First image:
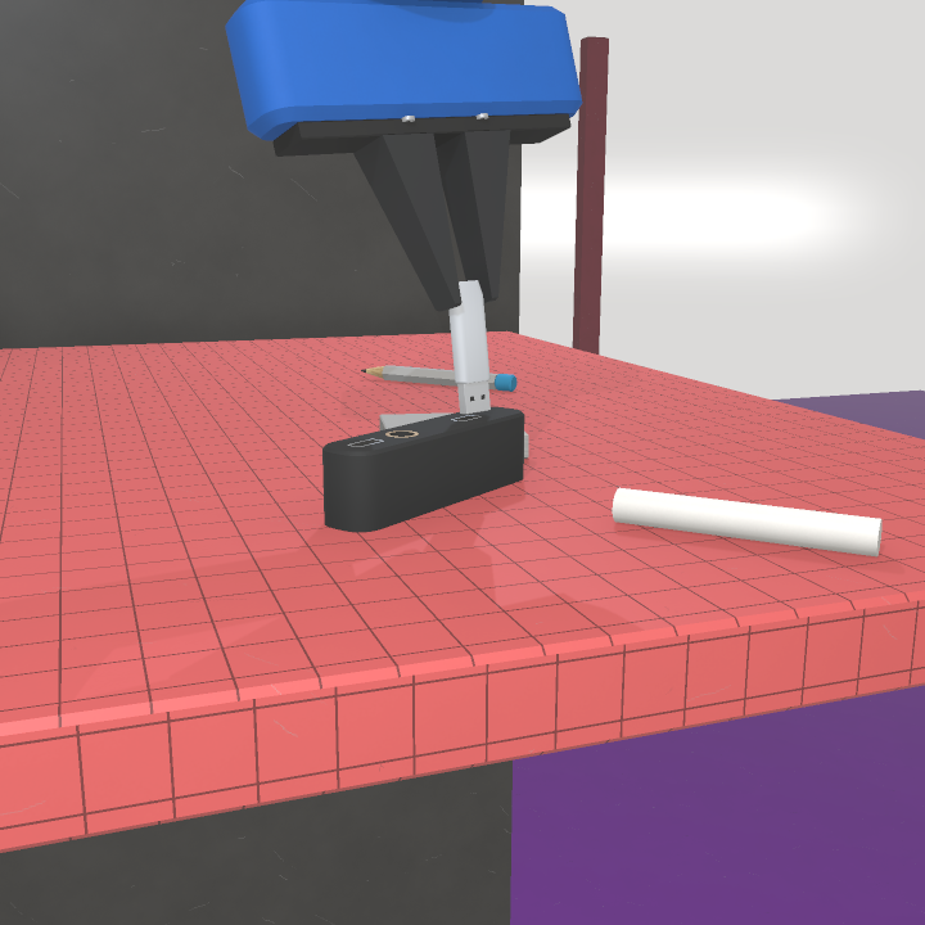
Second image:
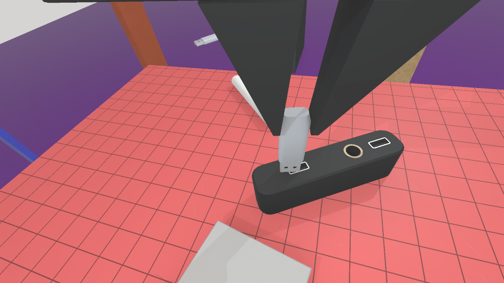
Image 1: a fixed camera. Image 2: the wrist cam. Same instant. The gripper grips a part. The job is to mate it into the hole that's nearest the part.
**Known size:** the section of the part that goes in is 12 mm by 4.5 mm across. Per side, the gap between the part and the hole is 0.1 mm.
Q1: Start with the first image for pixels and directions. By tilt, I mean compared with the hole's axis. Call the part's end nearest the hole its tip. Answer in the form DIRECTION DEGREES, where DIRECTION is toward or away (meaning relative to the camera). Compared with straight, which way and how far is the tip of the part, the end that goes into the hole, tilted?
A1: toward 3.8

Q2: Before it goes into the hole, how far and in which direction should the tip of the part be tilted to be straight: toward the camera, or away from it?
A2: 3.8° away from the camera

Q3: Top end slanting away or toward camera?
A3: away

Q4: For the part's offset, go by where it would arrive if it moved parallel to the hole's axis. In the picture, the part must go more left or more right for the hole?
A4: More left

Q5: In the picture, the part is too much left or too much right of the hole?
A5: Too much right

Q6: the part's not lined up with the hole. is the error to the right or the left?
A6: to the right

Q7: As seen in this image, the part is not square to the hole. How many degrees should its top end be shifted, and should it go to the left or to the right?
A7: 5.2 degrees, to the right

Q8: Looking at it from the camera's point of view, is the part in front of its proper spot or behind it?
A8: behind
